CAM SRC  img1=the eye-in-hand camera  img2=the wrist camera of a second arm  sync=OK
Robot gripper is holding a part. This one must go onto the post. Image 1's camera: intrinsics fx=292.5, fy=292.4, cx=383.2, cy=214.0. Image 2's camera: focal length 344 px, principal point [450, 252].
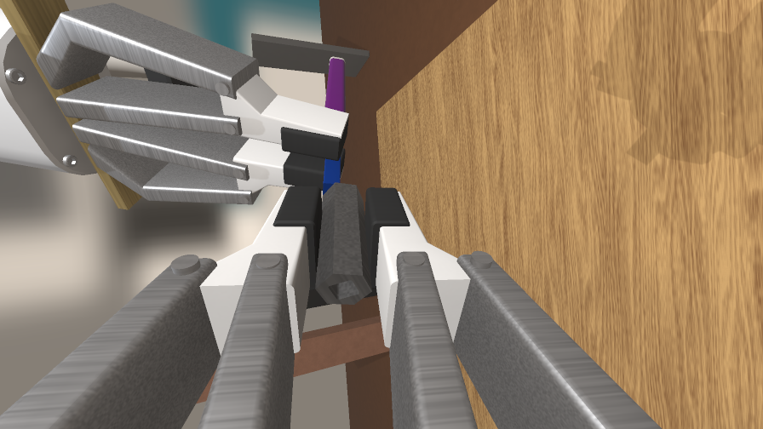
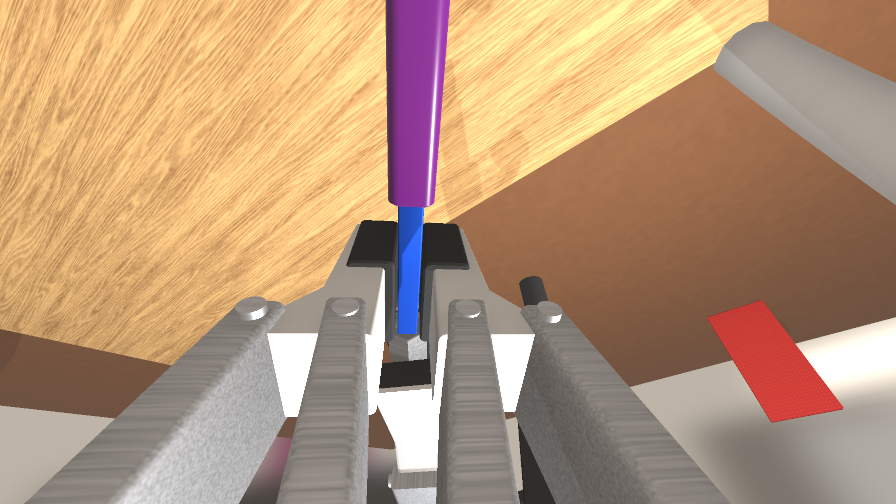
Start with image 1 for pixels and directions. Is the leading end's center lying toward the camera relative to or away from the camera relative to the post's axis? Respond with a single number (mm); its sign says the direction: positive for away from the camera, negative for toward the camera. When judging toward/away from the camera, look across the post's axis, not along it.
0.5
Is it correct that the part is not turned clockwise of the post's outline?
Yes
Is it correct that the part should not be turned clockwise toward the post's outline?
No
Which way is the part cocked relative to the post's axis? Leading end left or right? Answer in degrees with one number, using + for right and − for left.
0
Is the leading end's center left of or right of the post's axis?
Right
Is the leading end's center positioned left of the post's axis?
No
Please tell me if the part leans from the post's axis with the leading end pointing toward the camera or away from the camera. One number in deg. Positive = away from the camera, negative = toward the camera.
4
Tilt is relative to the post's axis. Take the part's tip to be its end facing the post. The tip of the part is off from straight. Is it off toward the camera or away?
away
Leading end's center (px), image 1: [343, 197]
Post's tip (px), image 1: [331, 190]
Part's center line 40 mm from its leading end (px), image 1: [344, 285]
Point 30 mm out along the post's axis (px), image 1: [328, 251]
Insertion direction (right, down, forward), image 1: [-0.10, -0.69, 0.72]
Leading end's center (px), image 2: [406, 323]
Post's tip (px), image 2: [407, 326]
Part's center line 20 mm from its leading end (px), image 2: [409, 357]
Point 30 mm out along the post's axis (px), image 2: [405, 378]
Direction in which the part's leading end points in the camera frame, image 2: [0.03, -0.79, -0.61]
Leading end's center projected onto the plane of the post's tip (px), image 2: [407, 316]
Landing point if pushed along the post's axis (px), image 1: [343, 191]
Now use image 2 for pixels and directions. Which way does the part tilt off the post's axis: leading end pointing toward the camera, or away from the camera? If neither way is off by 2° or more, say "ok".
ok
